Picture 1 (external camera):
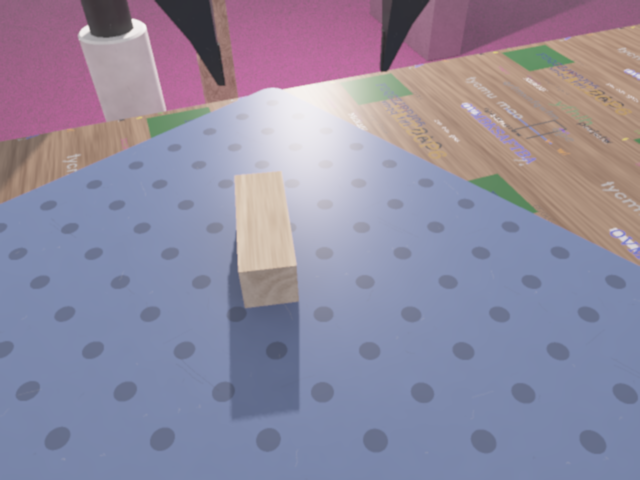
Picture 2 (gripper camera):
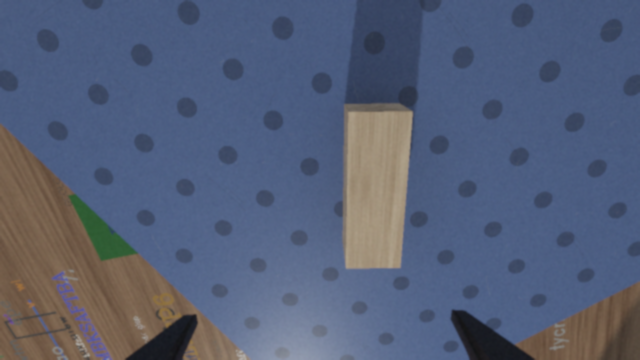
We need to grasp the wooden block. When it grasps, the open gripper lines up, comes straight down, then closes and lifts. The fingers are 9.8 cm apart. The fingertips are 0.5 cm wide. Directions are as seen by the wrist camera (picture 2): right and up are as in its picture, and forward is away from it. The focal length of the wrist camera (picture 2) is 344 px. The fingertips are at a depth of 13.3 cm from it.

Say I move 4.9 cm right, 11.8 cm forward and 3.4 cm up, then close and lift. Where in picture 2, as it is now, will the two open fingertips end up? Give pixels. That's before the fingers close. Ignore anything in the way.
(322, 207) and (456, 204)

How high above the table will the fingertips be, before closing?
1.8 cm

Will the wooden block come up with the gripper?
Yes
